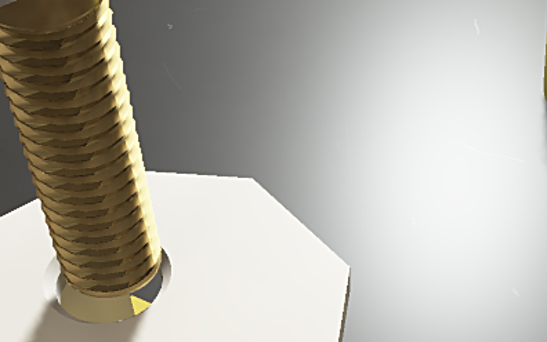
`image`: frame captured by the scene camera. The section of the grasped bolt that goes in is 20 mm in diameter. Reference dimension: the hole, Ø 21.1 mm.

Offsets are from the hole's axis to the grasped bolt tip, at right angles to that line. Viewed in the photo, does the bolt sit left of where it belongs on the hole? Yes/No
No
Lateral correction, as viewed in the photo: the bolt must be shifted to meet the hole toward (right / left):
Left
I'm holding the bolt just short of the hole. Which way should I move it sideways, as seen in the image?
Left.
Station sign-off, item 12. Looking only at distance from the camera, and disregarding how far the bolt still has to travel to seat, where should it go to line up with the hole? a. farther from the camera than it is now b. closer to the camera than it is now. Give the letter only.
b
